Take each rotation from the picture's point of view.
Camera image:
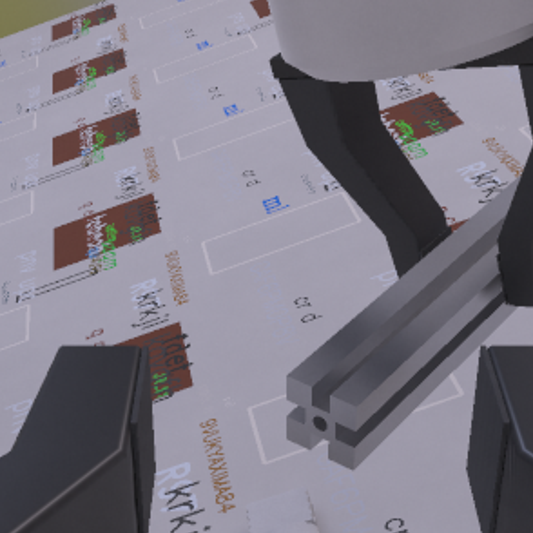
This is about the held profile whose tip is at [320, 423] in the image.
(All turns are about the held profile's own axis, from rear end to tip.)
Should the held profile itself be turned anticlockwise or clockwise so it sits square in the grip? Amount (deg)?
18 degrees anticlockwise
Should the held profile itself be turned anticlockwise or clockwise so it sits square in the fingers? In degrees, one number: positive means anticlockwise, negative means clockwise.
18
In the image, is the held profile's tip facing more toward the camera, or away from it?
Toward
